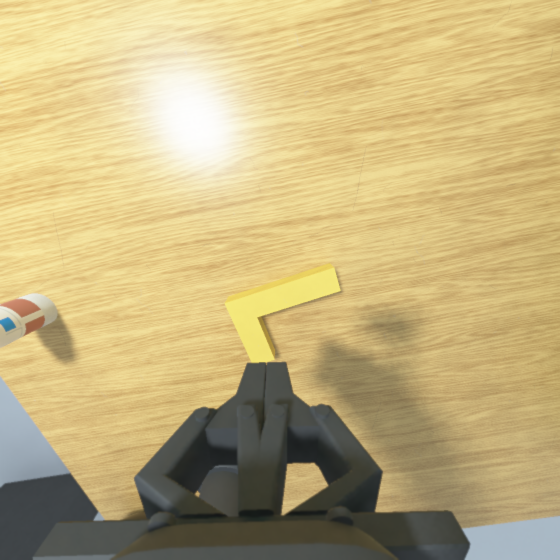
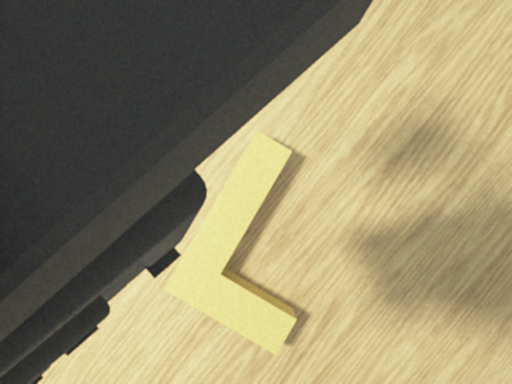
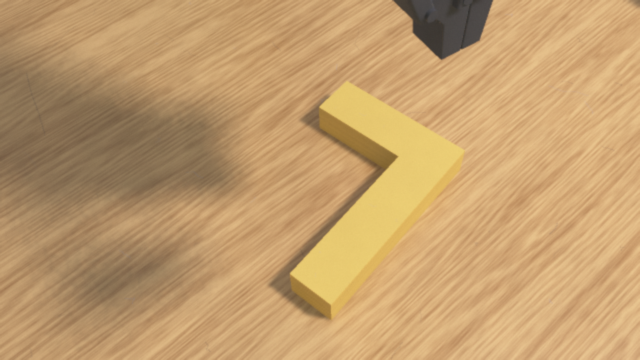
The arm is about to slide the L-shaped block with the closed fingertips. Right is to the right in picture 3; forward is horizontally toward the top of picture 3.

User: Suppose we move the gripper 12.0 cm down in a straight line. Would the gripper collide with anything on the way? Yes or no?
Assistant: No
